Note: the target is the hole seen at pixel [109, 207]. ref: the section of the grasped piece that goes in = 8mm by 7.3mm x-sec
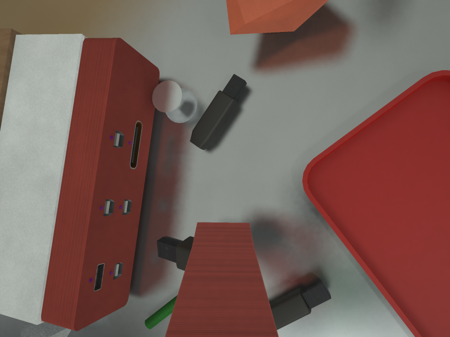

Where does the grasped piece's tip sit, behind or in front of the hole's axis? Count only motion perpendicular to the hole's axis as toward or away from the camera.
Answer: in front
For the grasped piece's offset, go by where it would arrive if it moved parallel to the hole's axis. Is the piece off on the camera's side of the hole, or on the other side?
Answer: the camera's side
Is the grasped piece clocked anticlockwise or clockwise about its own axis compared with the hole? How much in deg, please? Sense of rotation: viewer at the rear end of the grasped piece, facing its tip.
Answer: 22° anticlockwise
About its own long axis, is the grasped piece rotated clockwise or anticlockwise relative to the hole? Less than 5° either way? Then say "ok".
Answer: anticlockwise
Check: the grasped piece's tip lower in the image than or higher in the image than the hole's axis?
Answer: lower
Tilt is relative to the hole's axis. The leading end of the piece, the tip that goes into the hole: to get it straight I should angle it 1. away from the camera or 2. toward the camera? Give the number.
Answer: 2
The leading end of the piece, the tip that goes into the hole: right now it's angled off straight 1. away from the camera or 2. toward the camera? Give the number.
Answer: 1
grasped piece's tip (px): (162, 245)
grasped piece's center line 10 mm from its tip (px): (179, 250)
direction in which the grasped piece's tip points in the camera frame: [-0.86, -0.13, 0.50]
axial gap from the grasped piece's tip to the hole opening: 35.3 mm
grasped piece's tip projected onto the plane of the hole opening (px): (96, 232)
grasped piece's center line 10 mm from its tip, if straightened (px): (182, 248)
